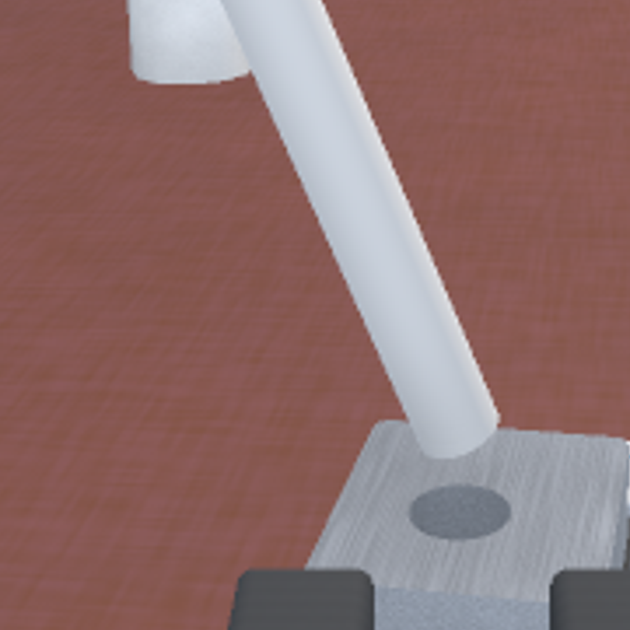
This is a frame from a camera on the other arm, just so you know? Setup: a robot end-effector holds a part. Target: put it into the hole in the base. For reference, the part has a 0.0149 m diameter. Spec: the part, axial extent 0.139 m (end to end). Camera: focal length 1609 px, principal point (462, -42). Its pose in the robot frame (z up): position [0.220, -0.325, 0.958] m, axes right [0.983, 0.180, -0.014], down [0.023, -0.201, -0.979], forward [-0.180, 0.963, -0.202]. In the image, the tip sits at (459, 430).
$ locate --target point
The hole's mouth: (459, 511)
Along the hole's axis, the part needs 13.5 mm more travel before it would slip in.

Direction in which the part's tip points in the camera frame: [0.35, 0.89, 0.31]
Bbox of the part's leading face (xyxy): [420, 402, 498, 458]
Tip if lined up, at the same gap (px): (458, 441)
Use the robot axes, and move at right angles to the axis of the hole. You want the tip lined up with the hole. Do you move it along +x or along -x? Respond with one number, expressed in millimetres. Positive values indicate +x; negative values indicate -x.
+0.6
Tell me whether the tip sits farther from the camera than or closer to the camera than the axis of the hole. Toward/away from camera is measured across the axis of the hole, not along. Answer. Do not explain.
Farther
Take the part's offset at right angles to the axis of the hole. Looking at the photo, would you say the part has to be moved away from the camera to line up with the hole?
No
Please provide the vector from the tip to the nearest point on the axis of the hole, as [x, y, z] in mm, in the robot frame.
[0.6, -4.0, 0.0]
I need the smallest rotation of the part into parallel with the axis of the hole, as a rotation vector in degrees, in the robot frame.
[-11, 18, 0]
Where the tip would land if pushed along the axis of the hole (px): (460, 499)
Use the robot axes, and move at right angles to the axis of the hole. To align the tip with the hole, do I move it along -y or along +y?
-y
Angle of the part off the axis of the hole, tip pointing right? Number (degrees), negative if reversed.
+20
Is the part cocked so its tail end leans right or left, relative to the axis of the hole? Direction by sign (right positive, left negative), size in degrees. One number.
-20
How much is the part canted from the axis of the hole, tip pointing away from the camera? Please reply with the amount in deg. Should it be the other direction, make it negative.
+7
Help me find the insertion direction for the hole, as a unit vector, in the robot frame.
[0.00, 0.00, -1.00]
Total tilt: 21°
